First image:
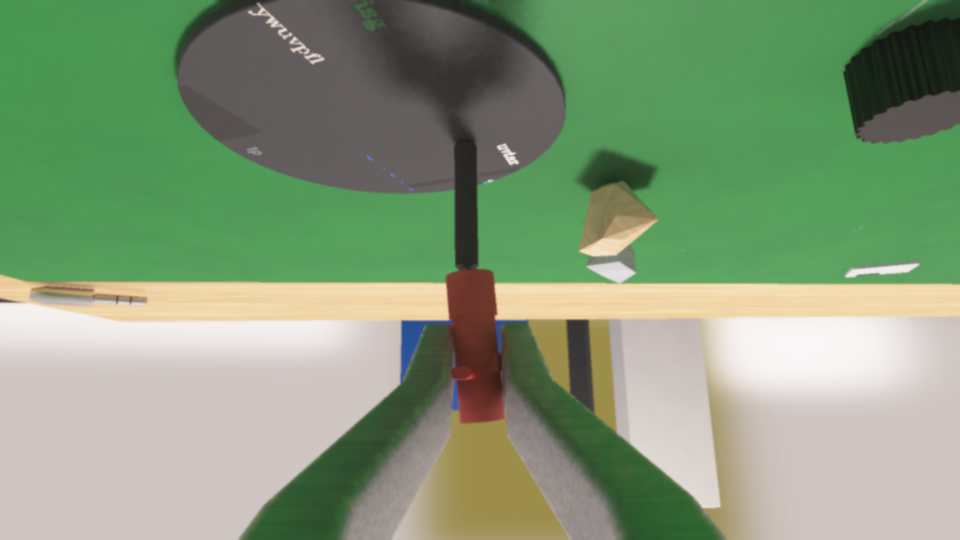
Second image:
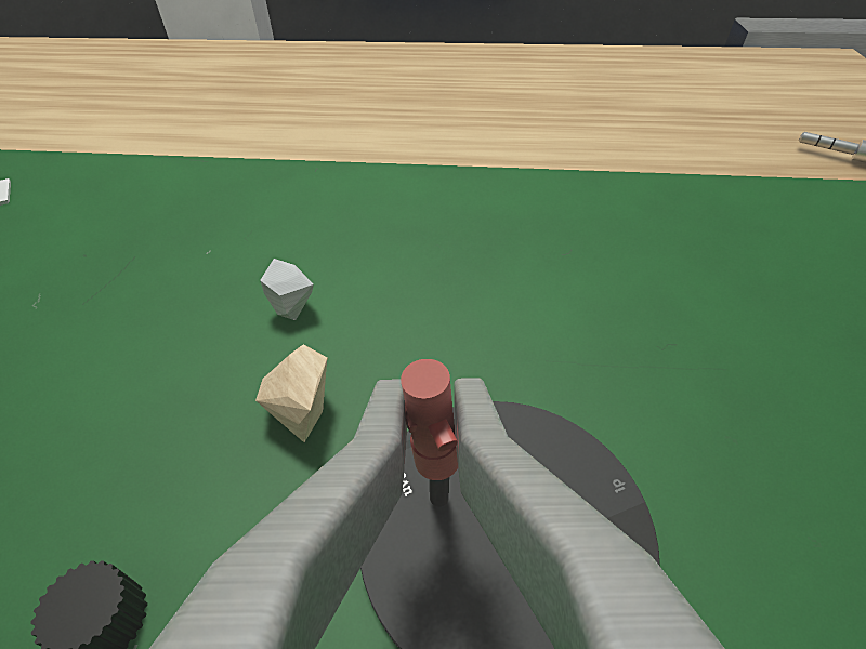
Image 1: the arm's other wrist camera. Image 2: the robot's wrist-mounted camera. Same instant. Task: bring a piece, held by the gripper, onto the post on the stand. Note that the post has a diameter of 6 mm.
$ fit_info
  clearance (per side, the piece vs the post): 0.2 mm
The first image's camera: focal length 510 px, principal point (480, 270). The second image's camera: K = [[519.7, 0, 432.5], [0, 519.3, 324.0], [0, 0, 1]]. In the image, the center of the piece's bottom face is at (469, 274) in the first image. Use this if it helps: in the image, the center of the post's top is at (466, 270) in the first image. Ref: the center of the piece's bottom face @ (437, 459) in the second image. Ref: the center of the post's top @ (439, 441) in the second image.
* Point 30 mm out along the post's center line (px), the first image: (468, 393)
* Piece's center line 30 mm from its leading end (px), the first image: (481, 403)
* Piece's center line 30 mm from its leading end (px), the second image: (426, 388)
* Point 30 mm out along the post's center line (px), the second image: (440, 372)
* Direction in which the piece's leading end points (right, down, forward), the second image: [0.08, 0.69, 0.72]
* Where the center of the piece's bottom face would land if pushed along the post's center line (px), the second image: (437, 464)
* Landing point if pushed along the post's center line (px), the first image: (469, 264)
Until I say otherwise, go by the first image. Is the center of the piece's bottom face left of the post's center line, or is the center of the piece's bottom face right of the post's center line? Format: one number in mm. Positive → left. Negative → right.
-0.6
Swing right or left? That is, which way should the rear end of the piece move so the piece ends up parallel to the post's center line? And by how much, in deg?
Left, 4°
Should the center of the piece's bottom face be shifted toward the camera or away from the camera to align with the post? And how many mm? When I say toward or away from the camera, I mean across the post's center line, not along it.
Away, 6.5 mm
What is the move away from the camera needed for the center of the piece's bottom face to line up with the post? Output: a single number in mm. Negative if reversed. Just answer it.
6.5
